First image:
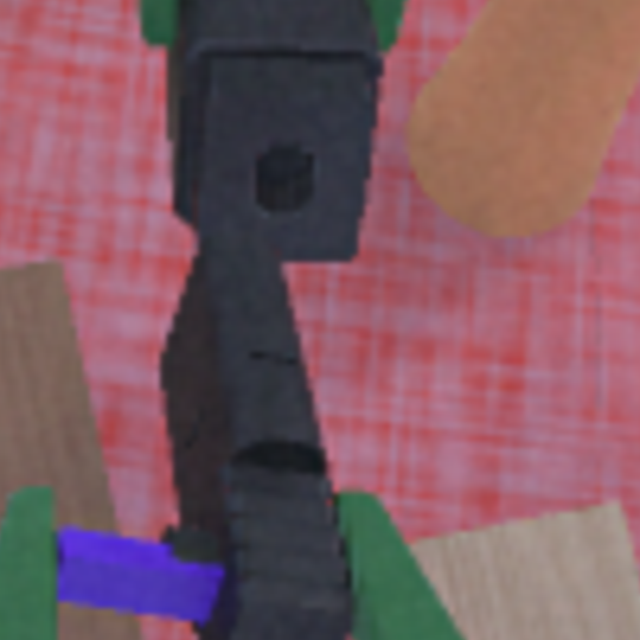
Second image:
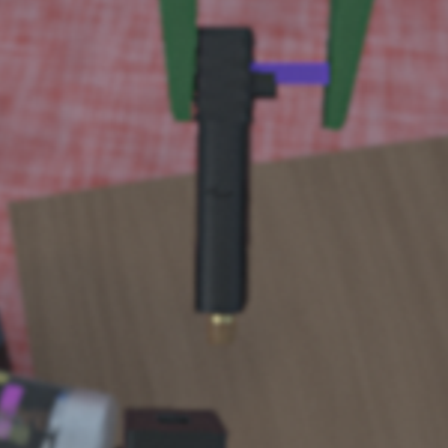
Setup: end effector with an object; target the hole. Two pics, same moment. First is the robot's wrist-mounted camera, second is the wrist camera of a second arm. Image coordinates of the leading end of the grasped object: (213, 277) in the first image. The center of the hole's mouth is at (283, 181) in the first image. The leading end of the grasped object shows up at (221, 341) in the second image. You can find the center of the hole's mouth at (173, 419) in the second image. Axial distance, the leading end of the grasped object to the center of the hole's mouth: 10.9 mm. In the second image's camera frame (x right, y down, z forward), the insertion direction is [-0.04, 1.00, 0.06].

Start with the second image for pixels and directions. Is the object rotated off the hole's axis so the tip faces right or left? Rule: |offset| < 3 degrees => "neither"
neither

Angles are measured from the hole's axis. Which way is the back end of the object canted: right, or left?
It's canted left.

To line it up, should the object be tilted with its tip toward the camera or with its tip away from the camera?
Tilt it 4° with its tip toward the camera.

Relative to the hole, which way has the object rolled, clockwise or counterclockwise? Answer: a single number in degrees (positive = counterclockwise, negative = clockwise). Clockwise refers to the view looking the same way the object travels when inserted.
-13

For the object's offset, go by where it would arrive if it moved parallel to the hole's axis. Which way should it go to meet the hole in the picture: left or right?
Left

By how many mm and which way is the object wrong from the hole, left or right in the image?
6.1 mm right

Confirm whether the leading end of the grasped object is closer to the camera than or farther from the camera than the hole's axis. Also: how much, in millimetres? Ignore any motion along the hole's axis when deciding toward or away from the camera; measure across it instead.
2.2 mm farther

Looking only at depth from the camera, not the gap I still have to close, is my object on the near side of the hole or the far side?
It's on the far side.
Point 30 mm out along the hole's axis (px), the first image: (320, 424)
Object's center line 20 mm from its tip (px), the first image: (241, 435)
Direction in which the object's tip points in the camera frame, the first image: [-0.07, -0.40, 0.92]
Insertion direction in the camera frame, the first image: [-0.03, -0.45, 0.89]
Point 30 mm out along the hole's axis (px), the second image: (183, 201)
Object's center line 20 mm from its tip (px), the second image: (224, 196)
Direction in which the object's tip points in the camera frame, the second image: [-0.01, 0.99, 0.12]
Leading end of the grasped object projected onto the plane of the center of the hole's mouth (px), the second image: (217, 418)
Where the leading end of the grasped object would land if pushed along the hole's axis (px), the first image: (205, 196)

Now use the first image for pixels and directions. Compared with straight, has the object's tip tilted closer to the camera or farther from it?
Farther from the camera.

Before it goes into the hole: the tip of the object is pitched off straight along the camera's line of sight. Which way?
Away from the lens
